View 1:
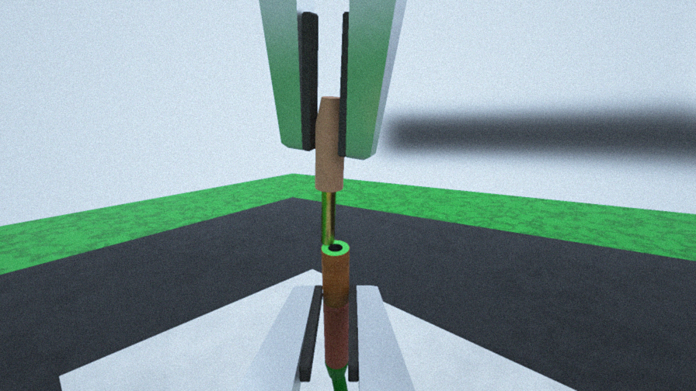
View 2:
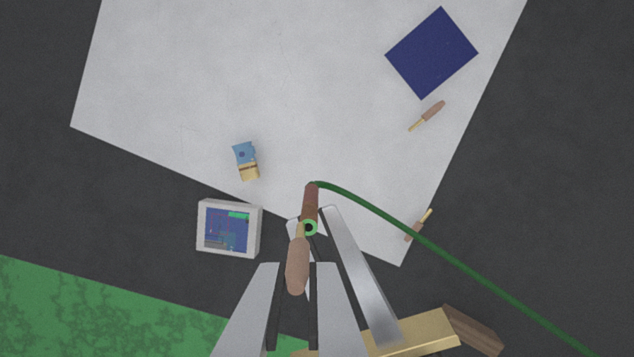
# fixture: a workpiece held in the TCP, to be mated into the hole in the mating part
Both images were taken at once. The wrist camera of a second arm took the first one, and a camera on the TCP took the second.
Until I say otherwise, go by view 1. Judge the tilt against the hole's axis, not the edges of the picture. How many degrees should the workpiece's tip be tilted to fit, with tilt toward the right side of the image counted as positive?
2°

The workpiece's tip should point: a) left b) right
b

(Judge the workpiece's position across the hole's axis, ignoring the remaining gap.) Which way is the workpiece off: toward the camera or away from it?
Away from the camera, 2 mm.

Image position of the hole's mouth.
[335, 247]

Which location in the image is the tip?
[327, 243]

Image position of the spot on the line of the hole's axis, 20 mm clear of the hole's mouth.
[334, 184]

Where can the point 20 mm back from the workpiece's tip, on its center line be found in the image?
[329, 180]

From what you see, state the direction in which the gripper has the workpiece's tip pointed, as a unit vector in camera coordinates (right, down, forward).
[-0.05, 0.93, 0.38]

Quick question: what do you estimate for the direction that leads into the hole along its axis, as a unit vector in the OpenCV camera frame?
[-0.01, 0.92, 0.40]

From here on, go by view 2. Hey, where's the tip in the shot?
[301, 225]

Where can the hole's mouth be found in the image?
[308, 227]

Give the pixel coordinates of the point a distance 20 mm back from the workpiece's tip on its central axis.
[299, 249]

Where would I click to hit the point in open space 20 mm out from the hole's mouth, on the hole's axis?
[305, 253]

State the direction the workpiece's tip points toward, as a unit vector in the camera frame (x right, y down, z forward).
[-0.03, -0.27, 0.96]

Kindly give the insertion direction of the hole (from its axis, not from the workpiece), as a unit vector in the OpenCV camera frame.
[0.00, -0.30, 0.95]

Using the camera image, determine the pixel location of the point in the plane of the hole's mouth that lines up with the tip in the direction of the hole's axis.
[301, 225]

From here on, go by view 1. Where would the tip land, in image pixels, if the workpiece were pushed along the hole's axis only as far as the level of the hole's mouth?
[327, 243]

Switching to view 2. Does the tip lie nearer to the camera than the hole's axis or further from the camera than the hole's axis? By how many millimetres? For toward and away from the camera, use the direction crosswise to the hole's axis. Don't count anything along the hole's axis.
nearer, 1 mm
